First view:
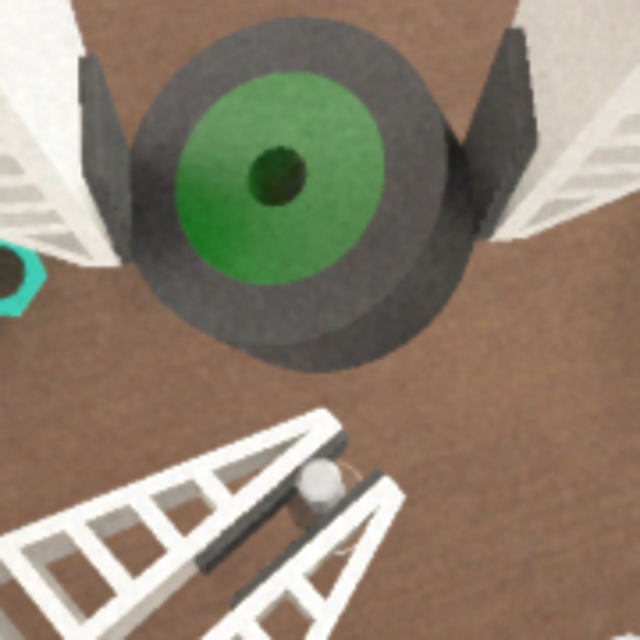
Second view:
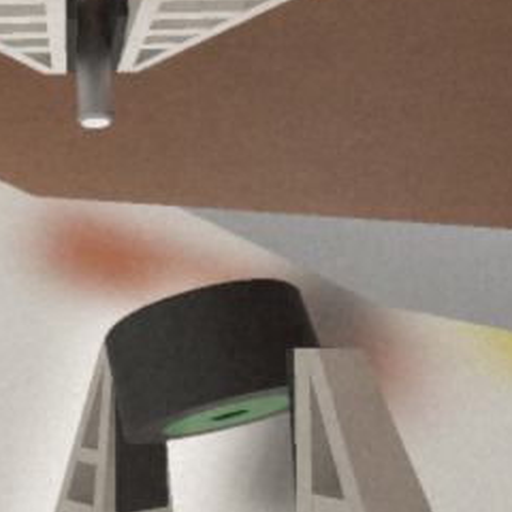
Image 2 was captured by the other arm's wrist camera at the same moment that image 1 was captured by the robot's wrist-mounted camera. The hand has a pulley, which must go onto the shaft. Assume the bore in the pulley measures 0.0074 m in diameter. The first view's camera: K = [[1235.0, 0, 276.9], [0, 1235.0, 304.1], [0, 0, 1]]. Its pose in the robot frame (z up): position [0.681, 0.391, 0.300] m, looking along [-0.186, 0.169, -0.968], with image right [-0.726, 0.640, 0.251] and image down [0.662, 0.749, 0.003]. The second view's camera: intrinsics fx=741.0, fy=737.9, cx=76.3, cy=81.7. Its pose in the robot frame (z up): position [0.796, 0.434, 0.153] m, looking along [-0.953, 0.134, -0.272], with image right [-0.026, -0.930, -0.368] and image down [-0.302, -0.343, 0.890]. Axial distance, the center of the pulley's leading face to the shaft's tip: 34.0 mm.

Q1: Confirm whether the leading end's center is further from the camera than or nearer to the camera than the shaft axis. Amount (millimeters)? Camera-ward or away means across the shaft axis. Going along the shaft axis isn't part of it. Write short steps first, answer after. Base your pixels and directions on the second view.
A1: Leading end at (200, 315), shaft at (95, 123)
Gap along the axis ≈ 34.0 mm
Pushed straight on, it lands at (186, 153)
Its miss has a component of 35.3 px further from the camera
Scale that way ≈ 1.46 px/mm
Offset = 35.3 / 1.46 = 24.2 mm
Answer: further, 24.2 mm

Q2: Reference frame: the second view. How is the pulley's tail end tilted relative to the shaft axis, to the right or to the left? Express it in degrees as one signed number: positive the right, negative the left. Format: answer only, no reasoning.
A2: 11

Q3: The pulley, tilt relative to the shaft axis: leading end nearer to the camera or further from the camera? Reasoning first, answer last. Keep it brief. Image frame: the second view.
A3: If it were straight, the pulley would be seen about 86° from end-on
It's seen about 76° from end-on
Its tail end leans 86 - 76 = 10° nearer to the camera, so its leading end points further from the camera
Answer: further
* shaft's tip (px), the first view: (318, 479)
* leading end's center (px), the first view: (326, 222)
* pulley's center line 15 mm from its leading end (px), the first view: (288, 187)
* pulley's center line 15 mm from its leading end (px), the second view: (223, 393)
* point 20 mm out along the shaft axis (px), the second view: (100, 227)
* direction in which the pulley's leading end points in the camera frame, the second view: [-0.20, -0.81, 0.55]
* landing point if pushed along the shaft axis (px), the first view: (335, 288)
